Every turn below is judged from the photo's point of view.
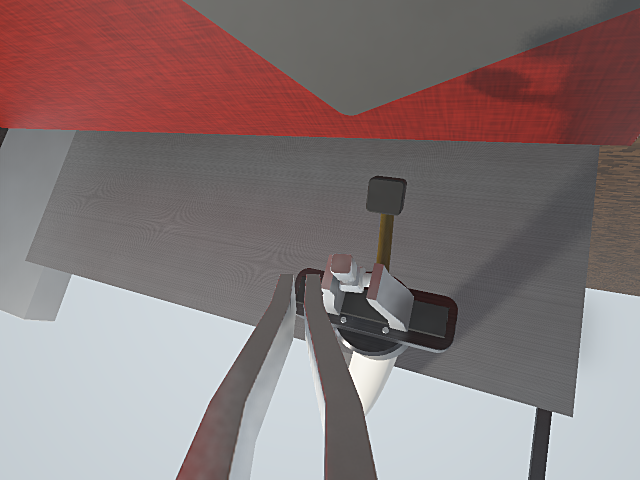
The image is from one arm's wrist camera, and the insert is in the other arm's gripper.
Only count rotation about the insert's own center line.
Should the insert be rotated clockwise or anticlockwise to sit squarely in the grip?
Clockwise
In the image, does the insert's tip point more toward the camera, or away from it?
Toward
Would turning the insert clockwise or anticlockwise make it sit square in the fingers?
Clockwise
